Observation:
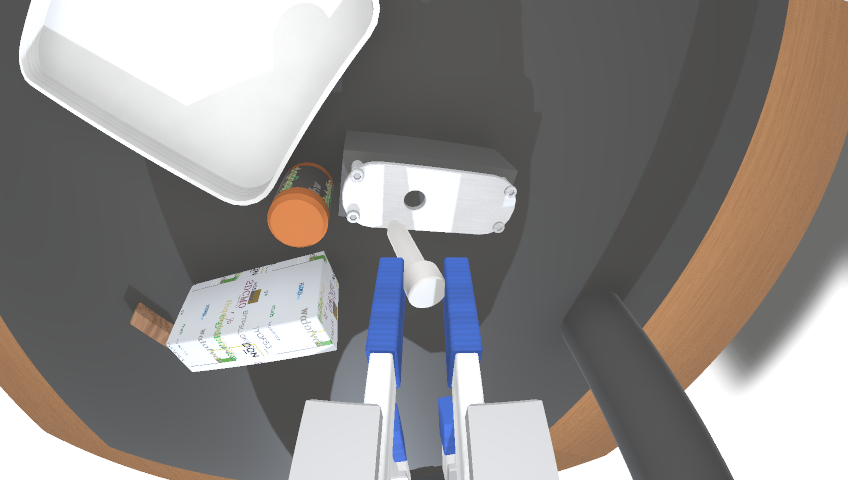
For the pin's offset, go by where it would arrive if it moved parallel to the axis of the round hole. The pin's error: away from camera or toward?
Away from the camera.
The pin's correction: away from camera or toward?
Toward the camera.
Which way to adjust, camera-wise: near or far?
Near.
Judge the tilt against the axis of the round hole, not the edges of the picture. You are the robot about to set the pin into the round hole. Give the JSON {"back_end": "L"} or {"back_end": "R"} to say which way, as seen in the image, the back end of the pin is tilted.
{"back_end": "R"}
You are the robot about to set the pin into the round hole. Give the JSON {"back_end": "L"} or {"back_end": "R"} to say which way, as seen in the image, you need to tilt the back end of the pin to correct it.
{"back_end": "L"}
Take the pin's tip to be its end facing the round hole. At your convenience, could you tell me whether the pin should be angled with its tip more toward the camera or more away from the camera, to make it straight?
Away
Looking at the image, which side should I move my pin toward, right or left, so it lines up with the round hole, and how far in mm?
Right, 11.0 mm
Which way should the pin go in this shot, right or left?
It should go right.
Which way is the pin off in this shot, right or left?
It's off to the left.
